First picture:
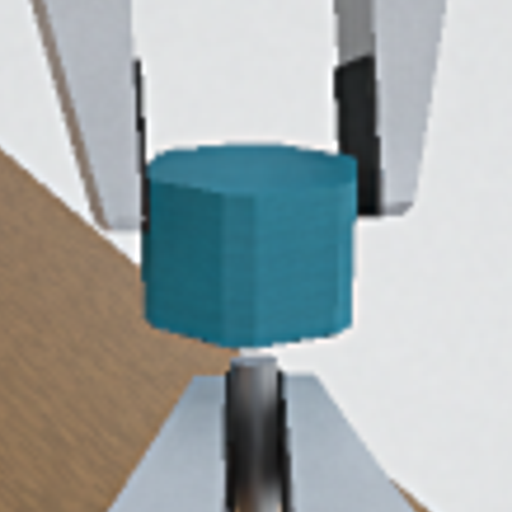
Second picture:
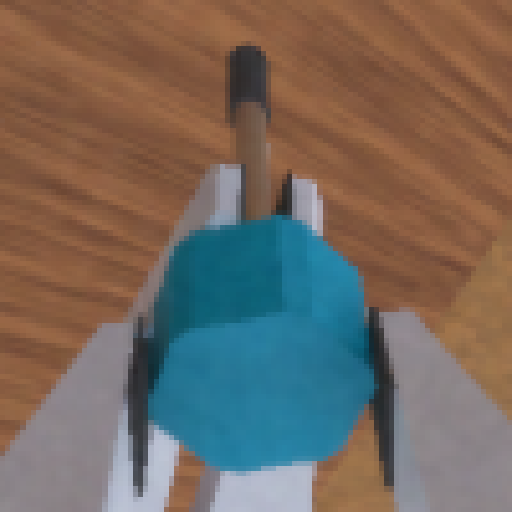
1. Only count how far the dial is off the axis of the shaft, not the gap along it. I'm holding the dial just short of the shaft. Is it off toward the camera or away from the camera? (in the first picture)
It's off away from the camera.
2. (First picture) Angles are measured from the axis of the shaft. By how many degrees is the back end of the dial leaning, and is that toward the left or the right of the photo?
2.2°, toward the right.
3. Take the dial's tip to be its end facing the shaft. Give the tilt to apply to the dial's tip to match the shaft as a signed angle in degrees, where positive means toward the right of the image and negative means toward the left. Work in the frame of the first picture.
+2.2°
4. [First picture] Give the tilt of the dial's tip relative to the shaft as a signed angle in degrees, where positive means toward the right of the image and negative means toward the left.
-2.2°
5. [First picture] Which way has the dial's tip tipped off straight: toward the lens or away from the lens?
Away from the lens, by 8.6°.
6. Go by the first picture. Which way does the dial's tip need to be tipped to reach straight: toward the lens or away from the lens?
Toward the lens, by 8.6°.
